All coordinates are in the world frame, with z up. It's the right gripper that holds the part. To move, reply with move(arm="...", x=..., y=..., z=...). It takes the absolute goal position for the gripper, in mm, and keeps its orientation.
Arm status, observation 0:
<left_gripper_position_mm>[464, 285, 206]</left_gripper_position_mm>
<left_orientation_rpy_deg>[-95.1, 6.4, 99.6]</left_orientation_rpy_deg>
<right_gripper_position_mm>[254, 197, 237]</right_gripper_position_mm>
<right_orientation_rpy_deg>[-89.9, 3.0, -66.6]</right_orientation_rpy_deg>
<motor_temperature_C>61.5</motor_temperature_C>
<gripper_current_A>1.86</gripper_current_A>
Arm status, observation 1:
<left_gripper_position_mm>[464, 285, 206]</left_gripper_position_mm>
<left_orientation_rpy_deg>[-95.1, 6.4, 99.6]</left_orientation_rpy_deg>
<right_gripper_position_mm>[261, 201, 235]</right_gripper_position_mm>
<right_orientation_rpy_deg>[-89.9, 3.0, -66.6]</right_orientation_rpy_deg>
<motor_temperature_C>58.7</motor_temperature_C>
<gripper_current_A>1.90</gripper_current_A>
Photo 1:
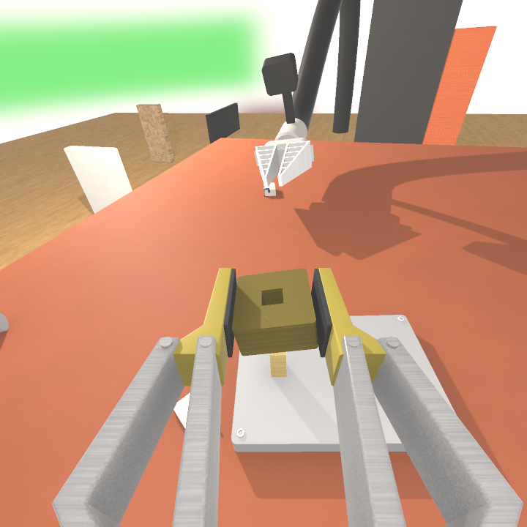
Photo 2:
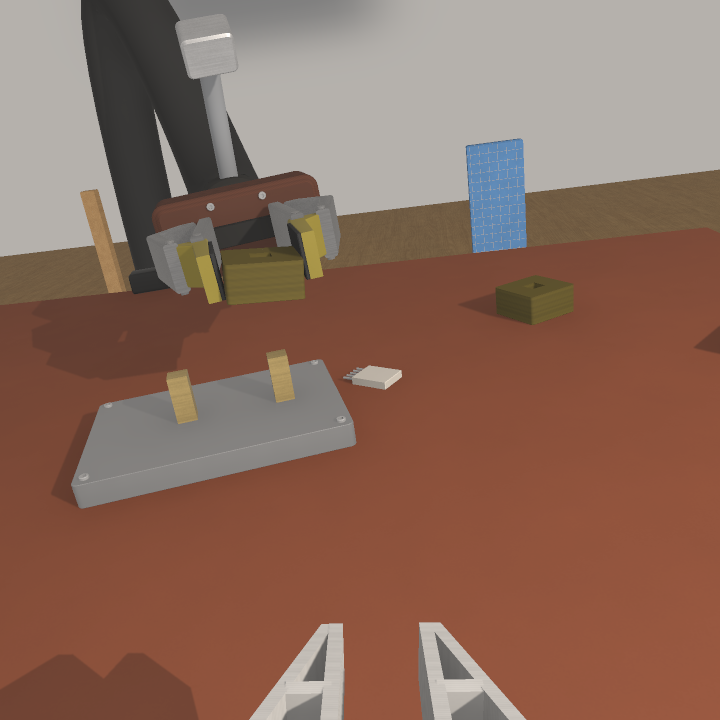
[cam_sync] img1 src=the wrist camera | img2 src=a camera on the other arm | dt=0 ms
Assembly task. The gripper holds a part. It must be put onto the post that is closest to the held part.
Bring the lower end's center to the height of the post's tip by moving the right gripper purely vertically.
move(arm="right", x=261, y=201, z=203)

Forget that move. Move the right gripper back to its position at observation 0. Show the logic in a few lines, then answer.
Now at [261, 201, 235]
Move by [-7, -4, 2]
x: 261 - 7 = 254
y: 201 - 4 = 197
z: 235 + 2 = 237
Final answer: move(arm="right", x=254, y=197, z=237)
